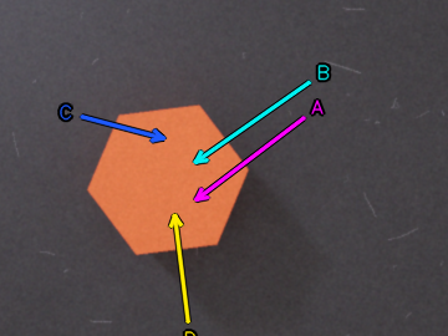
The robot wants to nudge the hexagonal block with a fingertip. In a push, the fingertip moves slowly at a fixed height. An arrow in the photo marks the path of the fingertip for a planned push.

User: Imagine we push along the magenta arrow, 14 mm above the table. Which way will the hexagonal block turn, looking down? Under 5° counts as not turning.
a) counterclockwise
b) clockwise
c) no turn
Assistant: b
